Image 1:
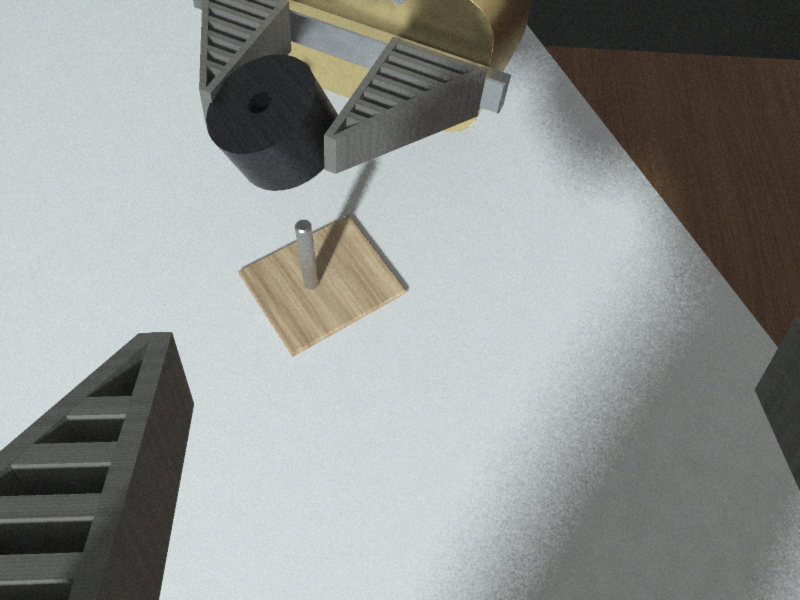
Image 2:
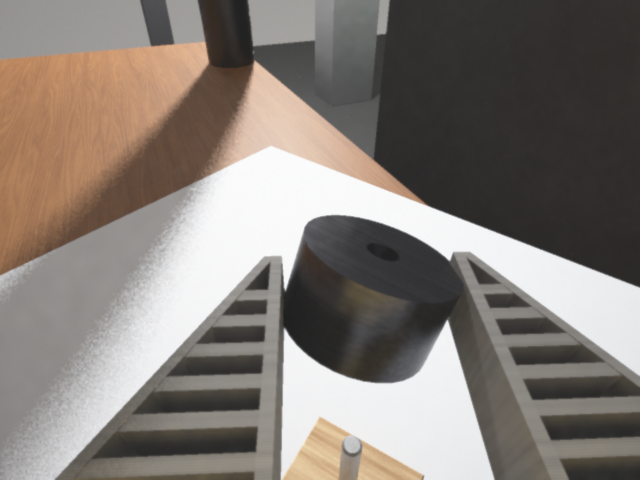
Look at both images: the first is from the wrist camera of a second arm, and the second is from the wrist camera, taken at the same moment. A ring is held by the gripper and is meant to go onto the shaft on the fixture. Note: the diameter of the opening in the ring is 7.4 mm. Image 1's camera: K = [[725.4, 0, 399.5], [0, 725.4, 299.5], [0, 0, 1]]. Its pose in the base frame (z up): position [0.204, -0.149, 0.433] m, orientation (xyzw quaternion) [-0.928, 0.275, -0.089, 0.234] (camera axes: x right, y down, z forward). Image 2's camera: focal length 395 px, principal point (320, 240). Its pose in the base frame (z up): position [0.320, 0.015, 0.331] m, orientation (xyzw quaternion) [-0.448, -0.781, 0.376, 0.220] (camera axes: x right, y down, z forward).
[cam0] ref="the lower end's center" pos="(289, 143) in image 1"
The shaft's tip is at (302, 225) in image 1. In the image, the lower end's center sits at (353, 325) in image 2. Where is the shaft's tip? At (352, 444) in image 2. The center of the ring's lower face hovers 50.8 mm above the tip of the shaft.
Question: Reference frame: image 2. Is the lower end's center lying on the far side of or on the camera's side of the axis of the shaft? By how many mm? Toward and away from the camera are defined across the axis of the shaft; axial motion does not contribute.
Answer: 3.5 mm to the far side

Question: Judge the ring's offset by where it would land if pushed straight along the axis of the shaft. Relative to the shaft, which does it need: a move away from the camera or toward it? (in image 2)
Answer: toward

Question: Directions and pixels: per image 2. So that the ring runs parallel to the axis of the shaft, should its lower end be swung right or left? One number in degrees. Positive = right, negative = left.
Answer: 14

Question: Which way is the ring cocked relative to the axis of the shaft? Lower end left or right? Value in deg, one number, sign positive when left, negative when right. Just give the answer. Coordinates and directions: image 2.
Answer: 14

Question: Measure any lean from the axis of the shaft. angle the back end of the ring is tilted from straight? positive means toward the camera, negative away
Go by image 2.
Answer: -15°

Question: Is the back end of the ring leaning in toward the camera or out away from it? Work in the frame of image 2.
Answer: away

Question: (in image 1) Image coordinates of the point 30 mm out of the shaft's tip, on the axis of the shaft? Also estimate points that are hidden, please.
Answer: (295, 174)

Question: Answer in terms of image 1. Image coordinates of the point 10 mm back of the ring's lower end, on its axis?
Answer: (275, 123)

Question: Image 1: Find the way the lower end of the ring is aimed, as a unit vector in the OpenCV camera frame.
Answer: [0.31, 0.40, 0.87]

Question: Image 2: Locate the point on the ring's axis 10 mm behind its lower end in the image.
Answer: (367, 290)

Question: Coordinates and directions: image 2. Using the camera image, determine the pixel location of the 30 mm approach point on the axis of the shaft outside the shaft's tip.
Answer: (358, 390)

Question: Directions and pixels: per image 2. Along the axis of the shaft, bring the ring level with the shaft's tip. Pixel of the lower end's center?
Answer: (343, 431)

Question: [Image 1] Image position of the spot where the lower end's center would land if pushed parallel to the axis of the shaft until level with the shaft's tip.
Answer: (303, 235)

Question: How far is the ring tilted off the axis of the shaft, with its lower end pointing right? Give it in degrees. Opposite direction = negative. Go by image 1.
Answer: 20

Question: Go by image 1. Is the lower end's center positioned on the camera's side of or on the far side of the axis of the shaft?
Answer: camera's side

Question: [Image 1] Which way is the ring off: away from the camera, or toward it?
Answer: toward
